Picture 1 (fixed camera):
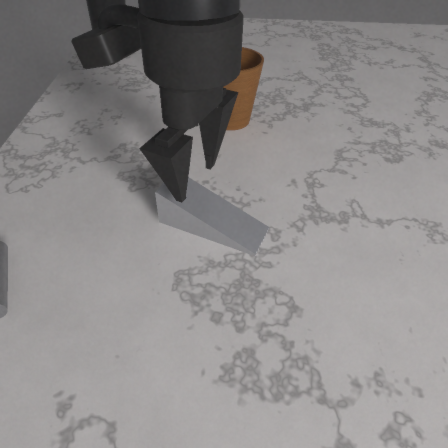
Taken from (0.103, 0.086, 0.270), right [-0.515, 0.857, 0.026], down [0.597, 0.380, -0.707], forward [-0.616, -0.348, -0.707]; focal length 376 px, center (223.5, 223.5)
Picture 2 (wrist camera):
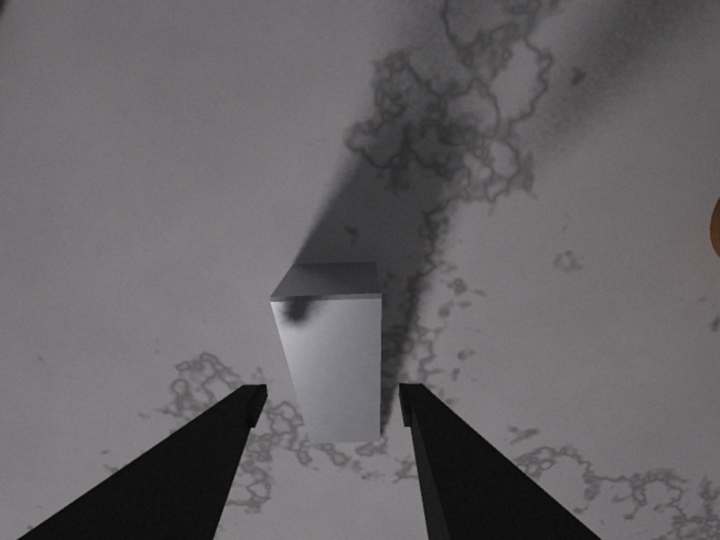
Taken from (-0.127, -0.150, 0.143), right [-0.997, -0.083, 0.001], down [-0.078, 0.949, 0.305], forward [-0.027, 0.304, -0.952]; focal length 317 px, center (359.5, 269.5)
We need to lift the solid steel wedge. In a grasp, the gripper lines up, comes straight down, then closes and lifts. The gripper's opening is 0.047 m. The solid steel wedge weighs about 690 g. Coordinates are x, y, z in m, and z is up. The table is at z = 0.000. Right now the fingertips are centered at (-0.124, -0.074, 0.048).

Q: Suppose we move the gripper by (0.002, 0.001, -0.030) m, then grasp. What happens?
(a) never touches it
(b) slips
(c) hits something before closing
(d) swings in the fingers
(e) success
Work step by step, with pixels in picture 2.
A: Open fingertips: (281, 347) and (386, 346)
Their height above the table: 0.018 m
Way in: clear.
The fingers overlap it by 0.011 m from their tips.
Width at the pads: 0.039 m
Once gripped, the pads press on it head-on.
Weight: about 690 g
Center of mass: (336, 347), 0.003 m horizontally from the middle of where it's gripped
The pads can hold that.
Answer: e

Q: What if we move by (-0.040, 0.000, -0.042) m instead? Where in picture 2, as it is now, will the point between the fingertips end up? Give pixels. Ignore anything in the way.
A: (422, 337)

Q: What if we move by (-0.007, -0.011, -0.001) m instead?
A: (355, 362)

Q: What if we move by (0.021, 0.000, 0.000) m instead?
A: (274, 385)
